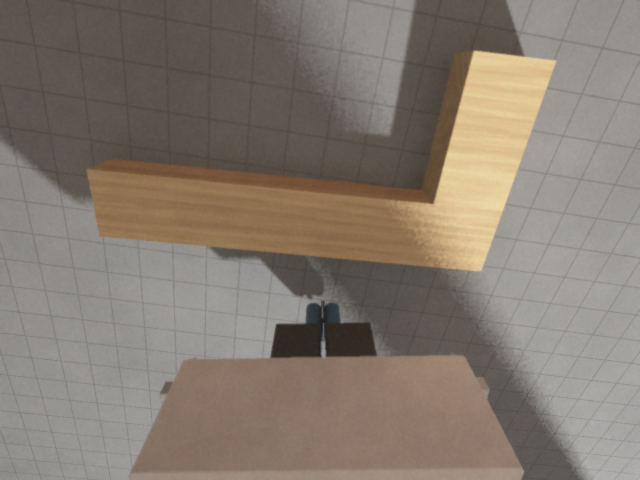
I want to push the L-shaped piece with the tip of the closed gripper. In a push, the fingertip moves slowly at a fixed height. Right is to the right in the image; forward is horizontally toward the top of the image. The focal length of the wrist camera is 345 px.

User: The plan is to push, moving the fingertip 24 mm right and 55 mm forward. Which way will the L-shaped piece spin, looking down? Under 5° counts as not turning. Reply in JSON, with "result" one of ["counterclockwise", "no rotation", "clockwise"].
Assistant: {"result": "counterclockwise"}

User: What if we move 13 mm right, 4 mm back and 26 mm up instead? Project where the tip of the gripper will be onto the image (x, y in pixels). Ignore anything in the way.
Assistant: (354, 357)
